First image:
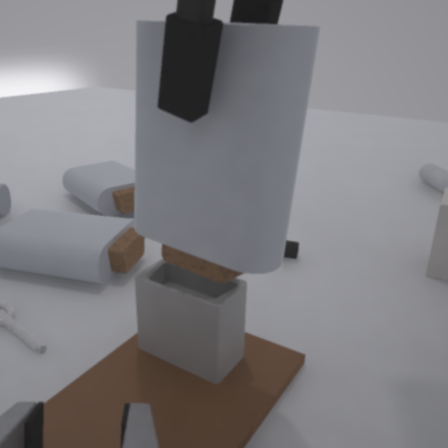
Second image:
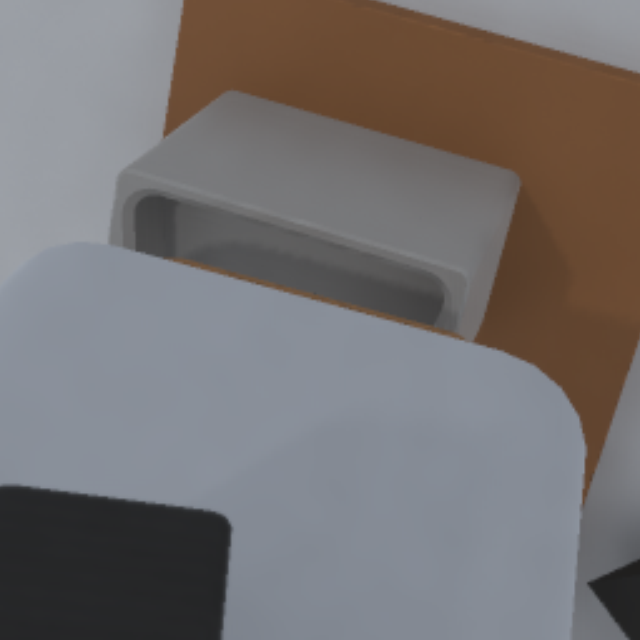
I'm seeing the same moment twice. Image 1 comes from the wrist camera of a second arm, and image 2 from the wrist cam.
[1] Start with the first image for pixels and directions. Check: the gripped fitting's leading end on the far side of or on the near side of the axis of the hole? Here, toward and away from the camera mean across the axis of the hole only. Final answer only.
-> Near side
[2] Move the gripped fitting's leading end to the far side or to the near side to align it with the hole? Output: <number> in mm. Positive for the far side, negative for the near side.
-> 3
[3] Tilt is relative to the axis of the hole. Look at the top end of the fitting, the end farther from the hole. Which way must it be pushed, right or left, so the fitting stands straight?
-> Left
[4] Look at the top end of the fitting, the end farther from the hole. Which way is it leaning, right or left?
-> Right
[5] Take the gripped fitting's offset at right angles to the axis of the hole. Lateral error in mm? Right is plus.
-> 5 mm
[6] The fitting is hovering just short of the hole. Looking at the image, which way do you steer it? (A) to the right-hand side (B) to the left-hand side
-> B
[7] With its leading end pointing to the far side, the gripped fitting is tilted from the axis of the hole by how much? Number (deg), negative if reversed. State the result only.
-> 2.2
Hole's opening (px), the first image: (189, 278)
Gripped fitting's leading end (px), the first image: (202, 263)
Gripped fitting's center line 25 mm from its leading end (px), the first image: (207, 200)
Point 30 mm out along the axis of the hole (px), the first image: (189, 204)
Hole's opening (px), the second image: (273, 311)
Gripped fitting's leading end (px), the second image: (303, 362)
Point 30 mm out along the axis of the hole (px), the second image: (172, 440)
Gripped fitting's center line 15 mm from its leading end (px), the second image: (268, 432)
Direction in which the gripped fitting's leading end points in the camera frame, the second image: [0.18, -0.43, 0.88]
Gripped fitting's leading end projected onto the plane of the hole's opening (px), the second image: (325, 330)
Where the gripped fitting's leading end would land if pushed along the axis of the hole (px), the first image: (202, 283)
